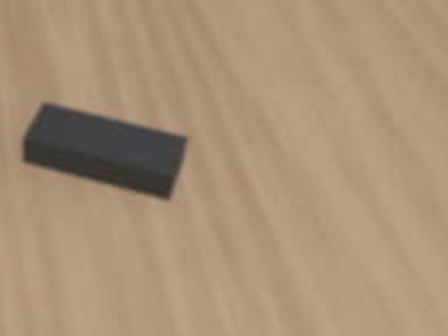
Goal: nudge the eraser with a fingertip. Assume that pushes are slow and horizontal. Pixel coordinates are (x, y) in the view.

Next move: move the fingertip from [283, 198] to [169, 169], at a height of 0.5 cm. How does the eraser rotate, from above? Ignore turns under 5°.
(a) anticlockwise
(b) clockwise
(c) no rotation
c
